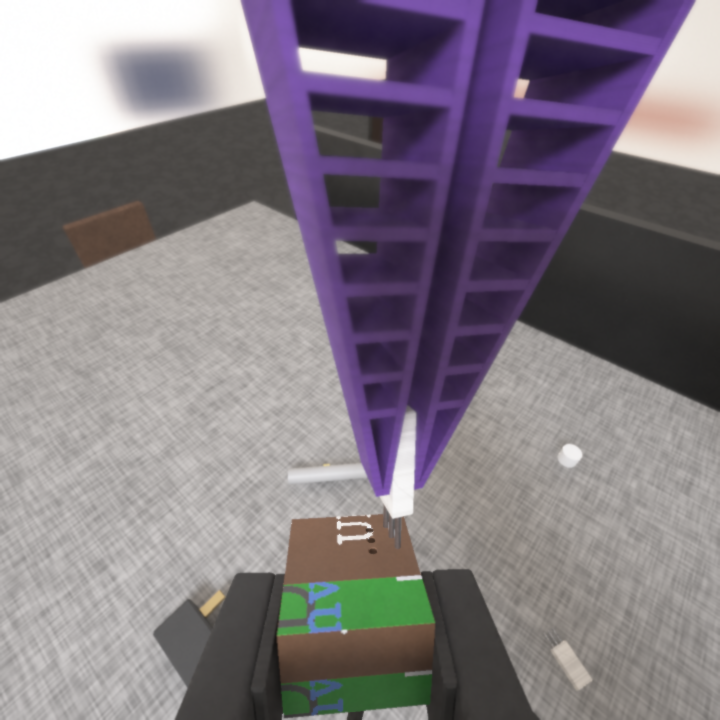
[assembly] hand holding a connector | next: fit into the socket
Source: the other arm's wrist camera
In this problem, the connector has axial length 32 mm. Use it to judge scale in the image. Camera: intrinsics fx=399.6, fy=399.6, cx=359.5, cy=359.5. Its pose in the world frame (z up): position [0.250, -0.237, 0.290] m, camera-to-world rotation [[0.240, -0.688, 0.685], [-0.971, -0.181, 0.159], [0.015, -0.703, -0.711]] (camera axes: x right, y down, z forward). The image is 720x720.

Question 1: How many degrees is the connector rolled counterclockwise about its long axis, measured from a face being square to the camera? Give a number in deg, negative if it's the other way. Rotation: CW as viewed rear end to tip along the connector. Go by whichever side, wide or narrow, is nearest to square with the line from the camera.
+23
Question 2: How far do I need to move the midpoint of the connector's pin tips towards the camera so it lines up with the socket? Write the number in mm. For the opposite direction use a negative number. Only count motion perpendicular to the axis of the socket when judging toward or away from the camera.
-2.1
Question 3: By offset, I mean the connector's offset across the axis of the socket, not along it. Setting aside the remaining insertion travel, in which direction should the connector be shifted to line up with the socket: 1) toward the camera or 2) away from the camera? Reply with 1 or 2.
2
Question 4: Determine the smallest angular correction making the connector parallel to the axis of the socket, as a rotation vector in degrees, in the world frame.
[0, 0, 0]
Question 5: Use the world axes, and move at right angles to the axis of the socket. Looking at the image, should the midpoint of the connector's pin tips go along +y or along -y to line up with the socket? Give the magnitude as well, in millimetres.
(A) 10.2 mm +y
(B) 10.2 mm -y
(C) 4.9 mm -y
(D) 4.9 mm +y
D
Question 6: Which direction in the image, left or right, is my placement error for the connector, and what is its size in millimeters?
Right, 4.7 mm
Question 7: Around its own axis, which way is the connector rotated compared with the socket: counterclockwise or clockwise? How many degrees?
Counterclockwise, 13°
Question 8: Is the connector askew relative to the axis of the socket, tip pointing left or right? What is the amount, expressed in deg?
0°
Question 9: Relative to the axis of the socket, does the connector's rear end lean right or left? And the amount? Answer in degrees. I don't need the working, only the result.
0°
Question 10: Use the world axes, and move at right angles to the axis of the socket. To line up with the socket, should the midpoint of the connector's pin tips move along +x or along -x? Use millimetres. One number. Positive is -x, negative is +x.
-0.9
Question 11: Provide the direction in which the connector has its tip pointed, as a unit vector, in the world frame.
[-0.47, -0.14, -0.87]
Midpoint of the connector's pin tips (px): (391, 536)
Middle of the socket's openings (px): (371, 539)
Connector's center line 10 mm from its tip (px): (392, 497)
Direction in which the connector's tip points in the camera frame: [0.01, 0.96, 0.27]
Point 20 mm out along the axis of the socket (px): (371, 463)
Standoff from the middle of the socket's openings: 2.9 mm
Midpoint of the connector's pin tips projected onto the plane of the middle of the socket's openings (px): (391, 547)
